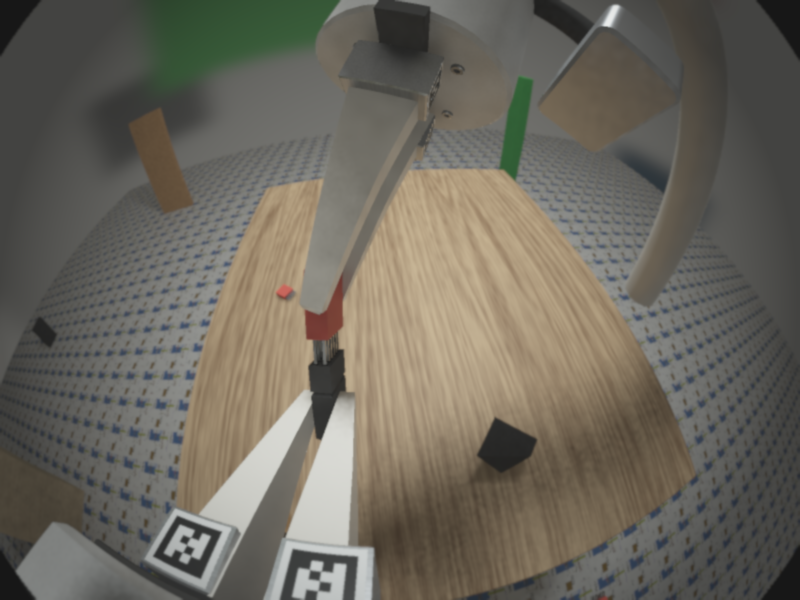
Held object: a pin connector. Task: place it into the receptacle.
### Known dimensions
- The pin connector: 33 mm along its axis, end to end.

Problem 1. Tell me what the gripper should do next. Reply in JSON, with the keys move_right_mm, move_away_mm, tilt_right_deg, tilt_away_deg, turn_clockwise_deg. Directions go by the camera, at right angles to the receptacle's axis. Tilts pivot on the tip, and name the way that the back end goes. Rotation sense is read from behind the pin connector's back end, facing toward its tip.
{"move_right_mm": 0.0, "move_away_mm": 0.0, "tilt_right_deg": 0, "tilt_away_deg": 0, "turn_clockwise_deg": 0}
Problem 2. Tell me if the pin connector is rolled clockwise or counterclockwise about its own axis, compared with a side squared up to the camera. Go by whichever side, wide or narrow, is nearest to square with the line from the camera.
Clockwise
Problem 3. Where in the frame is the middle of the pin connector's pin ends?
[327, 356]
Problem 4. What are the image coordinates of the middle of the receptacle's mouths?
[327, 356]
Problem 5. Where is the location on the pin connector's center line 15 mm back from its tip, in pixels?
[325, 317]
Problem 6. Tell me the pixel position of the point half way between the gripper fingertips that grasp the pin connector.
[324, 304]
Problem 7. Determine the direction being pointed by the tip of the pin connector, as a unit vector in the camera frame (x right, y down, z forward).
[0.00, 0.99, 0.13]
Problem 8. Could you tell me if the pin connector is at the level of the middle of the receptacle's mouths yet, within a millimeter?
Yes
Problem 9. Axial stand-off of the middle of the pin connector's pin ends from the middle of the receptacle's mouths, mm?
0.3 mm
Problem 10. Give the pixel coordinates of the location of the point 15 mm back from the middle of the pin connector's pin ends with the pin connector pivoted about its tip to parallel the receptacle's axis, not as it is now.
[325, 317]
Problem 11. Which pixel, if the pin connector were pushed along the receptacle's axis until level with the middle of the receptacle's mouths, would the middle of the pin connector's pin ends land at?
[327, 356]
